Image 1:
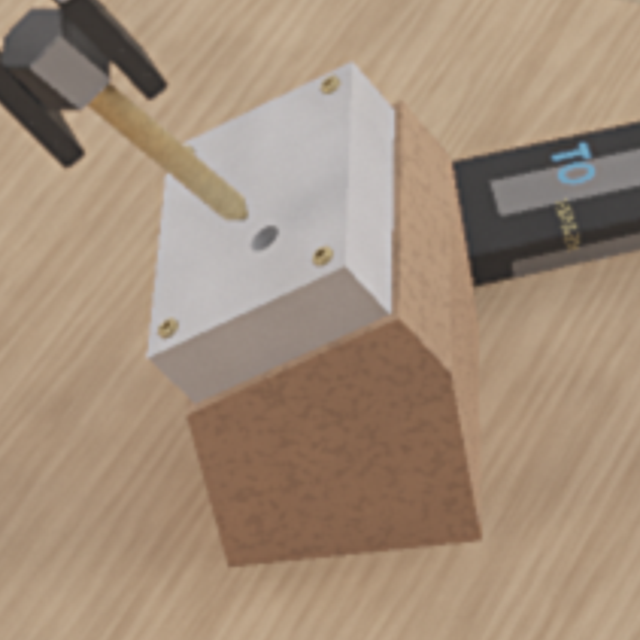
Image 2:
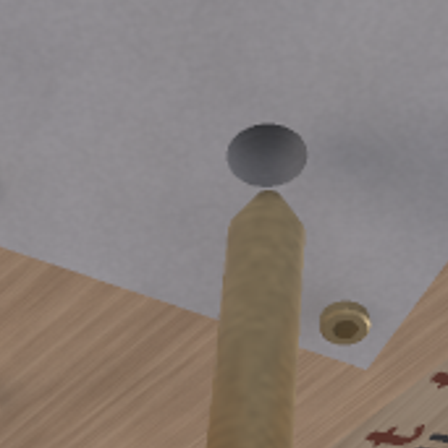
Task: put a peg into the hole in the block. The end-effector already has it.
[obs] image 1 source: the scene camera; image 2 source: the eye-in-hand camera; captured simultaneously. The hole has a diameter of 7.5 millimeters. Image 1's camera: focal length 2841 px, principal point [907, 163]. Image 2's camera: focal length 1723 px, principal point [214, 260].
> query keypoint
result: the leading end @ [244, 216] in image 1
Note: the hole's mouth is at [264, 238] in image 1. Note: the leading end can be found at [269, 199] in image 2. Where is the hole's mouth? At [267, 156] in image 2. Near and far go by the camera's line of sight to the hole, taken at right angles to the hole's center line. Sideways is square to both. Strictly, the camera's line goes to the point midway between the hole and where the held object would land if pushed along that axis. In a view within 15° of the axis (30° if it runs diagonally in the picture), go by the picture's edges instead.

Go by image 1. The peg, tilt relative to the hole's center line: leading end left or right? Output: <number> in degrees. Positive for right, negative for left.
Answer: 5
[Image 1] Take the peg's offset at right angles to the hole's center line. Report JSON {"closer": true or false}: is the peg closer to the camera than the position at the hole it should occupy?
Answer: {"closer": false}
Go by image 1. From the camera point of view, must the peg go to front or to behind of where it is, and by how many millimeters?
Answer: To front, 1 mm
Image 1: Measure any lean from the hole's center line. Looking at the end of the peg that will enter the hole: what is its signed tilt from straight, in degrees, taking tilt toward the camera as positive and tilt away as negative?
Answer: -6°
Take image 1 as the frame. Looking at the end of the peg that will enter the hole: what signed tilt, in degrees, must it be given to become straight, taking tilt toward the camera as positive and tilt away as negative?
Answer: 6°
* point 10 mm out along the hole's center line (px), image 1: [237, 210]
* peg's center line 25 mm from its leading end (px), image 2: [251, 422]
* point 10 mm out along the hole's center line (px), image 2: [269, 225]
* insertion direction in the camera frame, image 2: [0.00, -0.66, 0.75]
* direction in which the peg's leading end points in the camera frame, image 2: [0.08, -0.74, 0.67]
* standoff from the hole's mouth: 7 mm
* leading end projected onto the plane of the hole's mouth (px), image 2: [267, 149]
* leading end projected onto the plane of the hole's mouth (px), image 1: [263, 236]
